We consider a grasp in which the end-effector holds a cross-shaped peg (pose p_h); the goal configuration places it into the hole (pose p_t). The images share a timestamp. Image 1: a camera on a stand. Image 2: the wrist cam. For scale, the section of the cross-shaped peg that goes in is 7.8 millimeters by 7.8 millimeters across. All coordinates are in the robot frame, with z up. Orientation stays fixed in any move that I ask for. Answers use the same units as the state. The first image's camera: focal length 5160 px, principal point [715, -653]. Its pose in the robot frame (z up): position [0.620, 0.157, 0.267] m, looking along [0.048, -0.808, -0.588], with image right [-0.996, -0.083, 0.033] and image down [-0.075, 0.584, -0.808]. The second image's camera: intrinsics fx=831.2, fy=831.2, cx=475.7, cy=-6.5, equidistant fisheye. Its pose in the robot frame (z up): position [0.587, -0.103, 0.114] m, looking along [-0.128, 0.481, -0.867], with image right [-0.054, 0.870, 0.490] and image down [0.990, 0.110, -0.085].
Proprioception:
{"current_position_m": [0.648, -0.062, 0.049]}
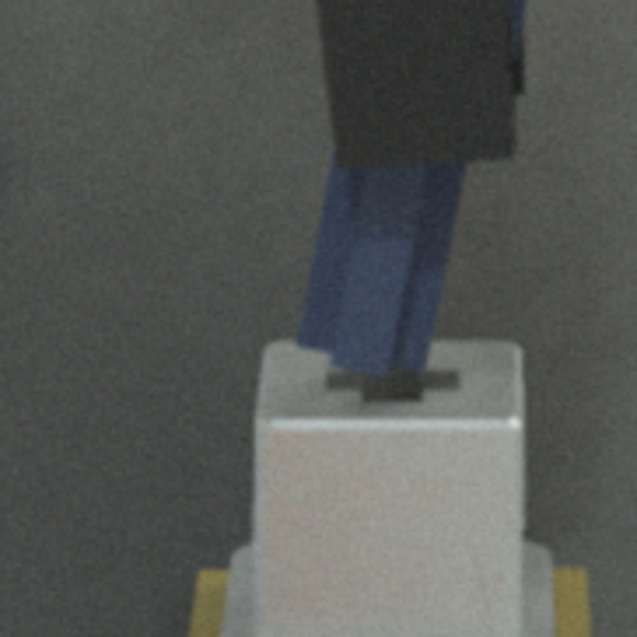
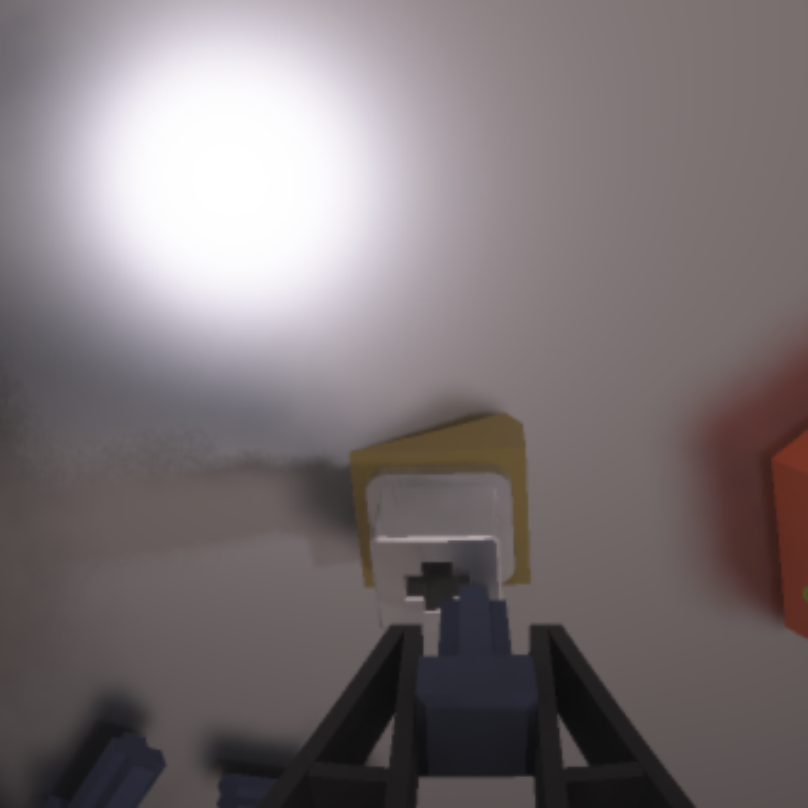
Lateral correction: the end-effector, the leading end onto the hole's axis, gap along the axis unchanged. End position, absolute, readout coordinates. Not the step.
[0.647, -0.066, 0.047]
